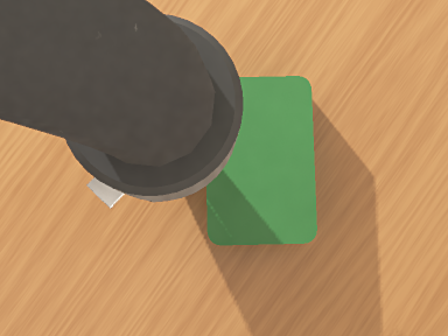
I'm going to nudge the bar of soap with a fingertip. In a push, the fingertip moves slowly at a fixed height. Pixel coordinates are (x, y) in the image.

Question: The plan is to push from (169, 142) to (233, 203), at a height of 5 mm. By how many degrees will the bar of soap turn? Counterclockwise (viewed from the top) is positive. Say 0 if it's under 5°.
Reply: 25
